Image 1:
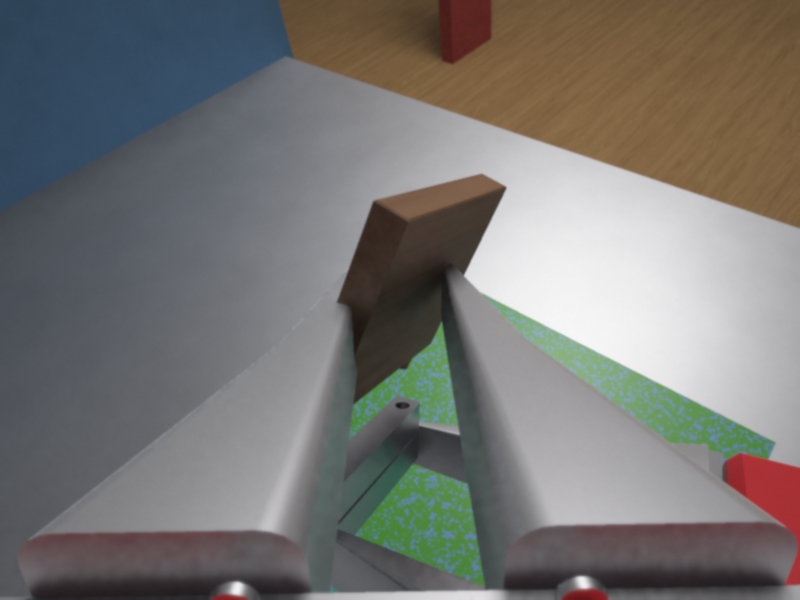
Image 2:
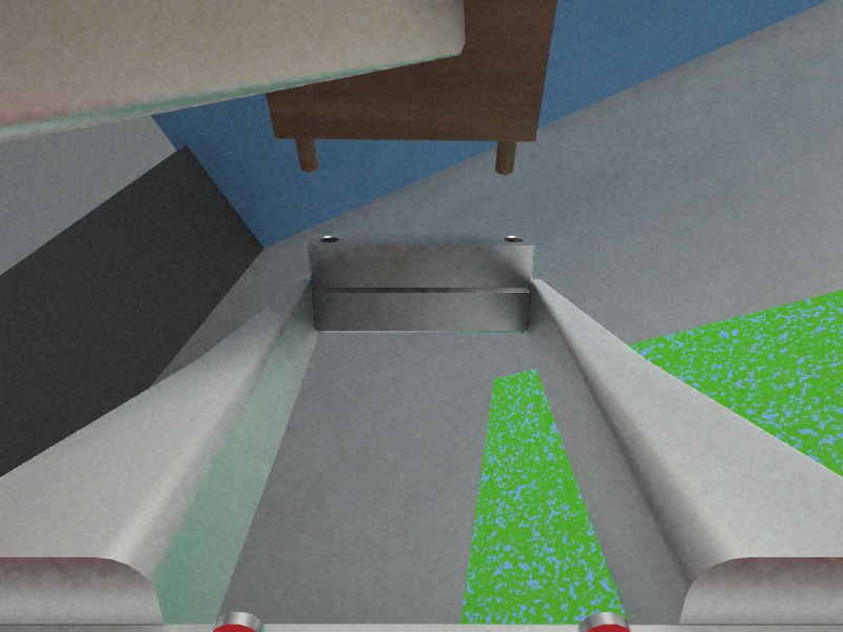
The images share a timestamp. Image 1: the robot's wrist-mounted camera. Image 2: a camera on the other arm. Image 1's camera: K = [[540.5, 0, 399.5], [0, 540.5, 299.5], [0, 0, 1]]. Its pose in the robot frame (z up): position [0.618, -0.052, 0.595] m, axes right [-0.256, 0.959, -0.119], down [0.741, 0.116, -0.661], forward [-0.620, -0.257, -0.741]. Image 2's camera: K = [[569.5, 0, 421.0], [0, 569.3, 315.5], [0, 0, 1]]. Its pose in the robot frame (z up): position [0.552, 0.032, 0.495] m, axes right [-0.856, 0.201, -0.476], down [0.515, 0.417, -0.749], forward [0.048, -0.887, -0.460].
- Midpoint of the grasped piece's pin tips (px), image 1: (363, 396)
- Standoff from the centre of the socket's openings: 16.6 mm

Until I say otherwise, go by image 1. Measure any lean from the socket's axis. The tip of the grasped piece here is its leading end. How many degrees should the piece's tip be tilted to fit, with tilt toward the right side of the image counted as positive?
18.4°

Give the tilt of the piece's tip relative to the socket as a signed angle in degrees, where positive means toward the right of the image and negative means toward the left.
-18.4°

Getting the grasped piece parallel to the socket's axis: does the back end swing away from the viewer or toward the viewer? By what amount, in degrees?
Away, 11.9°

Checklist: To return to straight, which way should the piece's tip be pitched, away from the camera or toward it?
The tip should be pitched 11.9° toward the camera.
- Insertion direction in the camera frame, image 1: [-0.02, 0.94, 0.35]
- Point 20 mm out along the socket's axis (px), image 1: (368, 380)
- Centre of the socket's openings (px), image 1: (368, 438)

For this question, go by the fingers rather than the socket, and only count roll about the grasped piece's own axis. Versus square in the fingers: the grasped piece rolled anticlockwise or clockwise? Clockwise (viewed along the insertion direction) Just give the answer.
Clockwise
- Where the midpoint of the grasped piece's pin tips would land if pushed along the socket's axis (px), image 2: (407, 239)
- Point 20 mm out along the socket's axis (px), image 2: (421, 155)

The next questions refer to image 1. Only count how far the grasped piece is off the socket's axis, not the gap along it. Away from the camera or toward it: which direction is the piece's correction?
Away from the camera.

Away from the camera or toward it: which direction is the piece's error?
Toward the camera.
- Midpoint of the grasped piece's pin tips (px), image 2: (406, 170)
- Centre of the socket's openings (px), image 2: (421, 239)

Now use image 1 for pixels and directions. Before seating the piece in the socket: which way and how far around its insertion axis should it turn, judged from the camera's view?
counterclockwise 1.7°

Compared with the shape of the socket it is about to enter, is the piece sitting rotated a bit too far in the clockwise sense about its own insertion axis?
Yes
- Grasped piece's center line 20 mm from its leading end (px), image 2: (404, 85)
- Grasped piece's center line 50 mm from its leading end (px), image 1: (426, 250)
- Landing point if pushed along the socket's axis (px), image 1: (363, 444)
